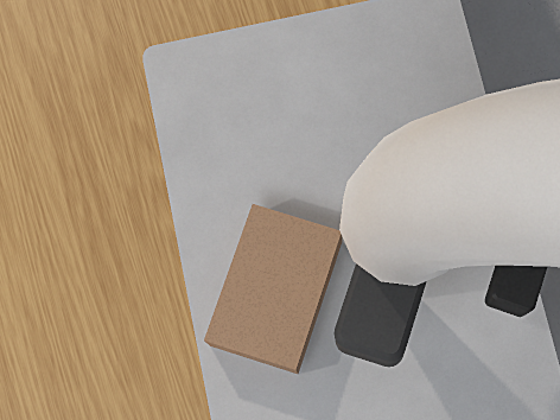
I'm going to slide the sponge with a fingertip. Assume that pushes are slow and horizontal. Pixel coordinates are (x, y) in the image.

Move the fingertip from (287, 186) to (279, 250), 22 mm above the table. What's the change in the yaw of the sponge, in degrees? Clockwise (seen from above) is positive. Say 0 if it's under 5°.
0
